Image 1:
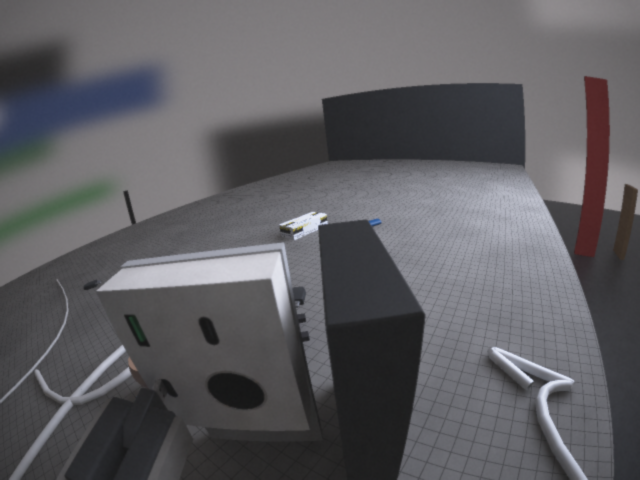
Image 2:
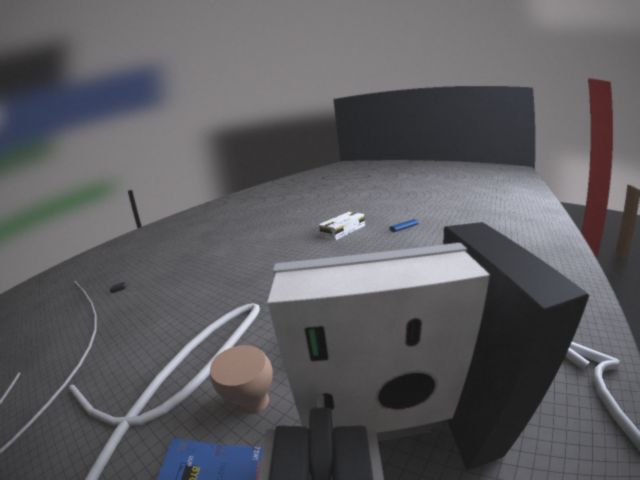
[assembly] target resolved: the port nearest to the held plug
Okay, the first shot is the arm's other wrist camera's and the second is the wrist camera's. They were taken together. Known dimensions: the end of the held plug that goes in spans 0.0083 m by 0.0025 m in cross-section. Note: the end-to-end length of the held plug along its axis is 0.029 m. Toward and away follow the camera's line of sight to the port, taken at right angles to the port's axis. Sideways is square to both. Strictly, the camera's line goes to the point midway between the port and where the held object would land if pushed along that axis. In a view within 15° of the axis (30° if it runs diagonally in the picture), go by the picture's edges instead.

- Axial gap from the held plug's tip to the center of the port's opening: 0.4 mm
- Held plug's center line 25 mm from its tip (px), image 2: (321, 471)
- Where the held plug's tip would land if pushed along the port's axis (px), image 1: (162, 384)
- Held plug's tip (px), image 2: (320, 400)
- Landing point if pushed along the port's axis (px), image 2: (320, 399)
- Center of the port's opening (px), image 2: (327, 402)
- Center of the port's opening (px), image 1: (169, 388)
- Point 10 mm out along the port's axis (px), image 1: (159, 409)
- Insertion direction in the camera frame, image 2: [0.00, -0.38, 0.93]
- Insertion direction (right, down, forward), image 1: [0.00, -0.38, 0.93]

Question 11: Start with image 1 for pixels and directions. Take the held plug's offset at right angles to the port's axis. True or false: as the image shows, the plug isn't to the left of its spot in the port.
False

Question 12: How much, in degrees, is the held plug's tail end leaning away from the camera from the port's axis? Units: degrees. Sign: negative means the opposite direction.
3

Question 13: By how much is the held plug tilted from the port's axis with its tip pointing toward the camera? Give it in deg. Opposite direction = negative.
3
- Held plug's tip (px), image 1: (162, 385)
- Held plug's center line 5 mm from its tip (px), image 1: (157, 395)
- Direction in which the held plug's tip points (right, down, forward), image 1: [-0.01, -0.44, 0.90]
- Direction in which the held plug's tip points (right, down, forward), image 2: [-0.01, -0.44, 0.90]
